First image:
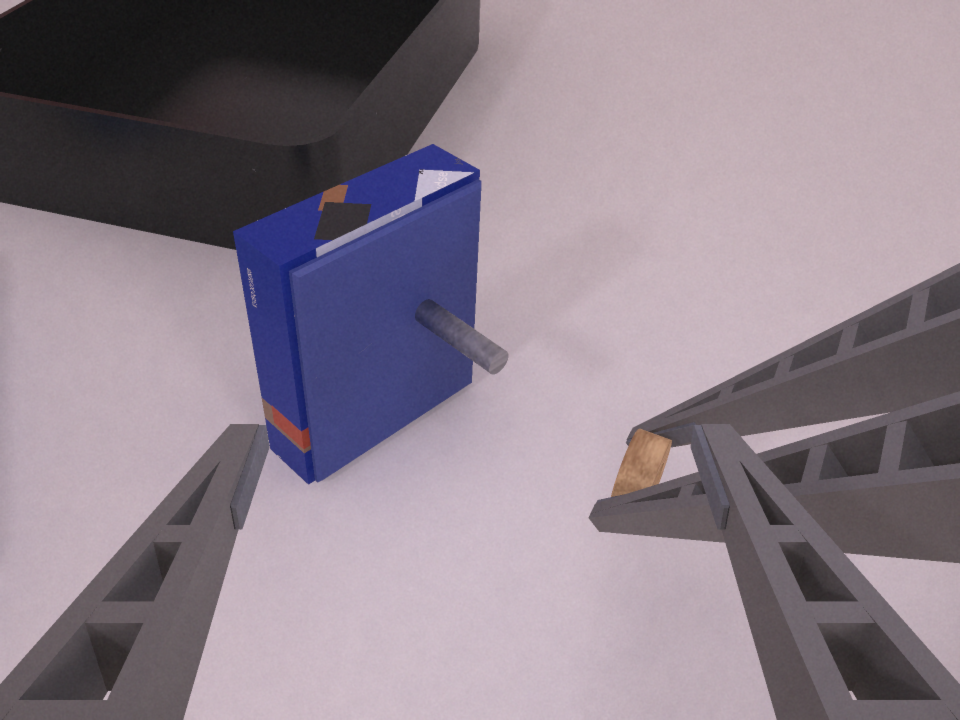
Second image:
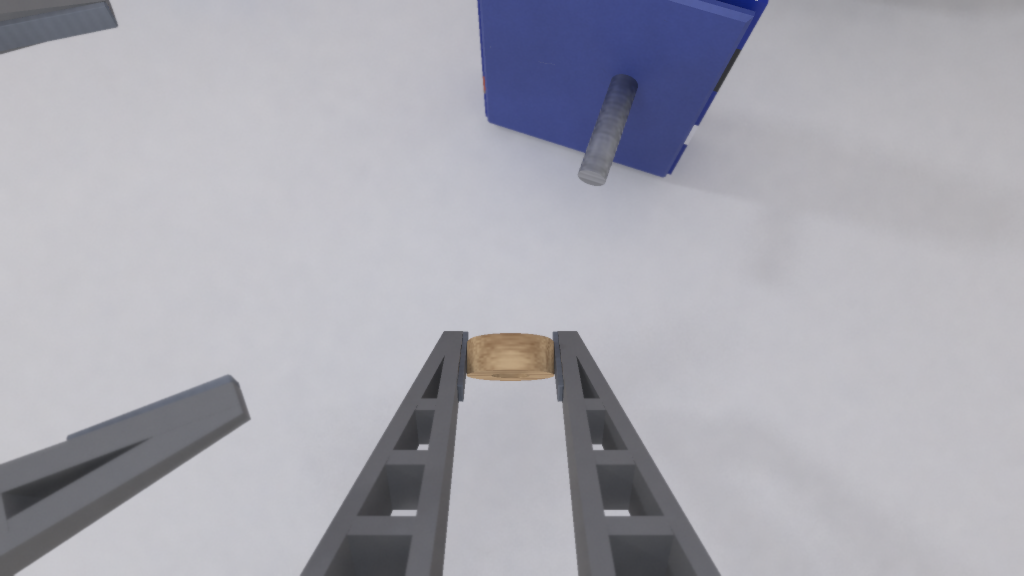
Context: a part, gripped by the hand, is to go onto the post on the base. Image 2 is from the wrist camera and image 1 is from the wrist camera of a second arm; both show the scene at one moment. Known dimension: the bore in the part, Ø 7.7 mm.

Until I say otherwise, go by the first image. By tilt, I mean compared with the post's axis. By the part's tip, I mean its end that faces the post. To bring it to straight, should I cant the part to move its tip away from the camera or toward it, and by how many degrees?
Tip away from the camera, 13°
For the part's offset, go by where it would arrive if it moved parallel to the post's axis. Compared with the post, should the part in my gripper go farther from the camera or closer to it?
It should go farther from the camera.
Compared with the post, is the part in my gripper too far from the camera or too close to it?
It's too close to the camera.
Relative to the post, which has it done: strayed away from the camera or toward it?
toward
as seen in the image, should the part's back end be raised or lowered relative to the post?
it should be lowered.
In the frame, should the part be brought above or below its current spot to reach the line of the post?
Above
